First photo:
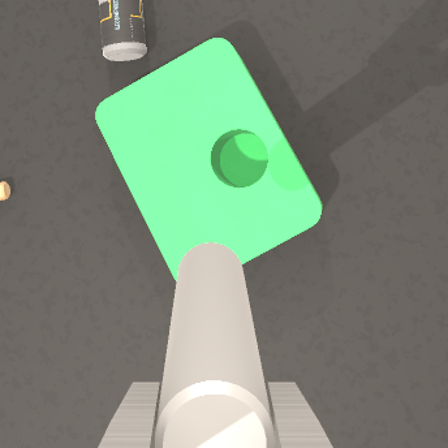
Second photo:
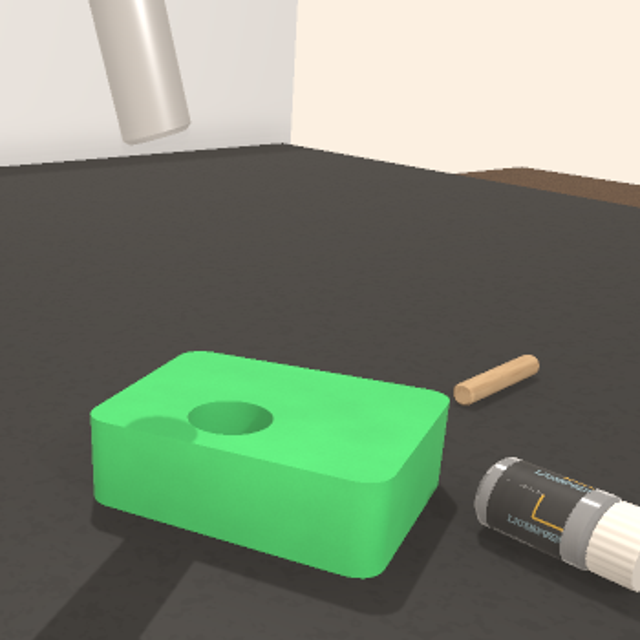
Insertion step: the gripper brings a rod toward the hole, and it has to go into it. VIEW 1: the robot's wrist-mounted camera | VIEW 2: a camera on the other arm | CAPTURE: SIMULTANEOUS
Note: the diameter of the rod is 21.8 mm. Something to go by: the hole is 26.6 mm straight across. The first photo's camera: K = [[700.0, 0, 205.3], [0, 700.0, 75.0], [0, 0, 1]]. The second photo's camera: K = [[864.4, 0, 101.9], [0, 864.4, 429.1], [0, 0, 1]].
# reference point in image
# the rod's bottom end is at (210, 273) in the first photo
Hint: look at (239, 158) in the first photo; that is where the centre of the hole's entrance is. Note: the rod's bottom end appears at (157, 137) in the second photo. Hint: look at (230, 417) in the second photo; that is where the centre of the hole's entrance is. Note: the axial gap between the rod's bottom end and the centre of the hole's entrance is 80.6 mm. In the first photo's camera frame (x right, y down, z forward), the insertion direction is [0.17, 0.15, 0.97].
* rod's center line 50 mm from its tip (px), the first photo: (211, 327)
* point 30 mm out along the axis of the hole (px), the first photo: (229, 155)
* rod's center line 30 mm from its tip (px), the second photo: (134, 35)
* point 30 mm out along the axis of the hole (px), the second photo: (232, 325)
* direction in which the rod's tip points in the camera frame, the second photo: [0.26, 0.90, 0.35]
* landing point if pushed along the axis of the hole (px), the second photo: (160, 378)
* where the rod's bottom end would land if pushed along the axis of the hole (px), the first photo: (240, 250)
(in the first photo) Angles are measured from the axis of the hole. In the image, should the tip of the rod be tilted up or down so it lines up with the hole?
down
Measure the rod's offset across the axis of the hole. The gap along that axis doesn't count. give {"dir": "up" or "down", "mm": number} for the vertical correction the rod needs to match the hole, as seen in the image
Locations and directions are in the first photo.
{"dir": "up", "mm": 41.0}
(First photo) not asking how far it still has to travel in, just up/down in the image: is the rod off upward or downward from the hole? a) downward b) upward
a
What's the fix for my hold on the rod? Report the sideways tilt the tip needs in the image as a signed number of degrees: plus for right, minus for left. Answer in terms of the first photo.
10°
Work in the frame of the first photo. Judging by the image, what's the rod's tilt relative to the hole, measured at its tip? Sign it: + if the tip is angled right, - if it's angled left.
-10°
